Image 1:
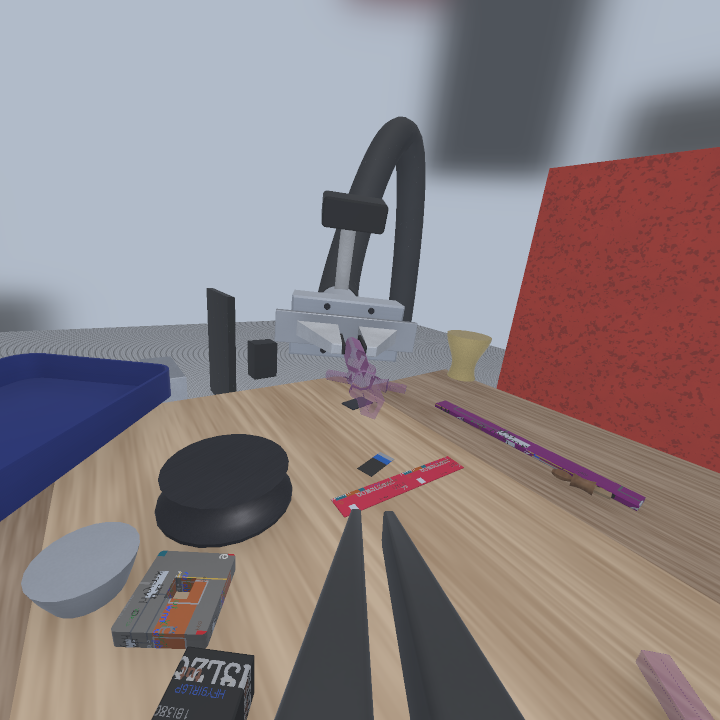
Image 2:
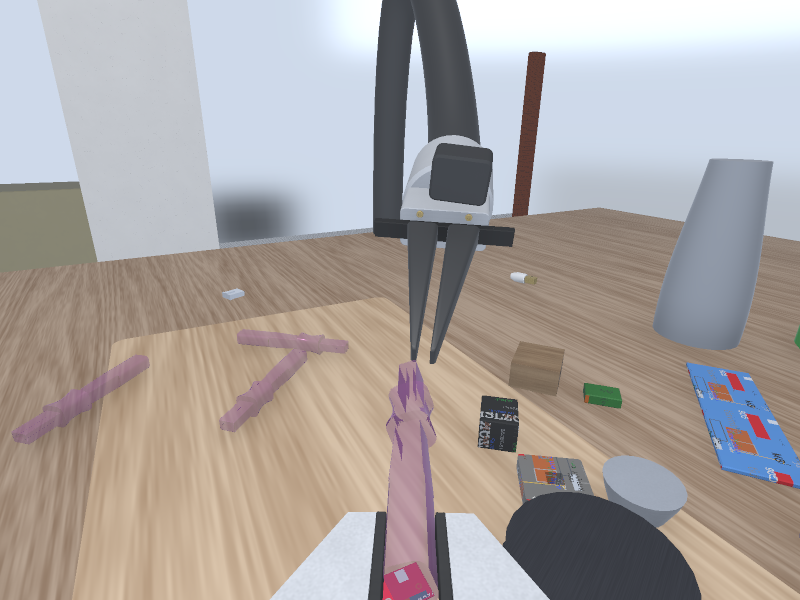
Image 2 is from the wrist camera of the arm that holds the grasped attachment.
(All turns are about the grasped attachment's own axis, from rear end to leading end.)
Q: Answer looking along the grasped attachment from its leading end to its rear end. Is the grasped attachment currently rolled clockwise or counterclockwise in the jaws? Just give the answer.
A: Clockwise

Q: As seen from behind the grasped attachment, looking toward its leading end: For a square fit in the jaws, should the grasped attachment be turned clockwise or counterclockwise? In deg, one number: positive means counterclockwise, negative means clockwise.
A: -19.0

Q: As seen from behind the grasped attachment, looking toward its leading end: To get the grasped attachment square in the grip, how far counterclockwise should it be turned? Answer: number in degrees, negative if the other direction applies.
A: -19.0

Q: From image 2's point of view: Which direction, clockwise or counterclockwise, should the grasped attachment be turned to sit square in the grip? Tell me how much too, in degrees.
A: Clockwise, 19.0°
